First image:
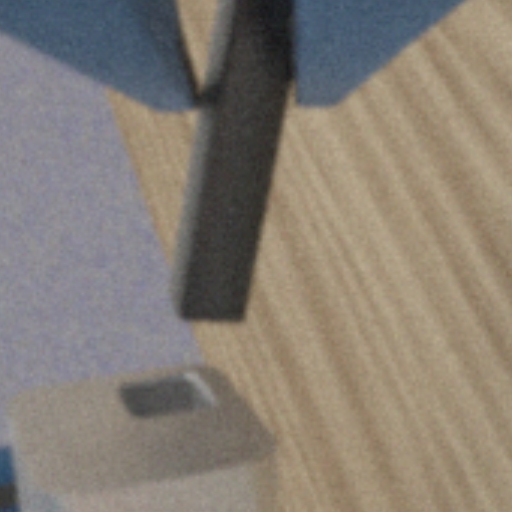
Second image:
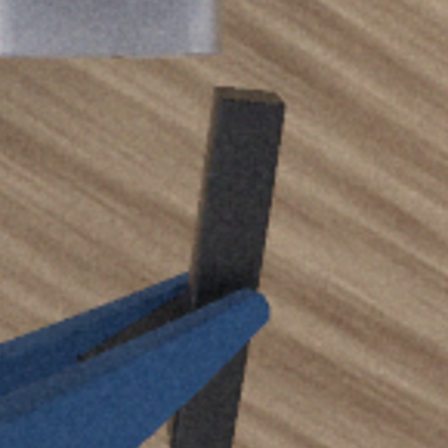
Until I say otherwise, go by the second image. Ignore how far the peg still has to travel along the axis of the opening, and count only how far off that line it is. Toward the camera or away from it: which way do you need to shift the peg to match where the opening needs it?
Toward
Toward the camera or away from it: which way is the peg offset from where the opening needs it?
Away
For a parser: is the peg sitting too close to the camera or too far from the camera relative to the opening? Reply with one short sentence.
It is too far from the camera.
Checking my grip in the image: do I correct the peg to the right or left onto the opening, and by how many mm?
Left, 16.0 mm
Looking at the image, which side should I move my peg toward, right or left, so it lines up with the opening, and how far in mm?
Left, 16.0 mm
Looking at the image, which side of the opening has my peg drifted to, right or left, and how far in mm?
Right, 16.0 mm
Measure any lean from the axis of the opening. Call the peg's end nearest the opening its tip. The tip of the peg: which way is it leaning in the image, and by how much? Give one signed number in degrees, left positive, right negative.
-8°
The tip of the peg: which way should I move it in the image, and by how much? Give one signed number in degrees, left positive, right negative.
8°
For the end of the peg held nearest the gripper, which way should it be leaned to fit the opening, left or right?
right
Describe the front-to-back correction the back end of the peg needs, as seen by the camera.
Leaning toward the camera
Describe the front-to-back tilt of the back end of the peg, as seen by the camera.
Leaning away from the camera
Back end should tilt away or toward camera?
toward
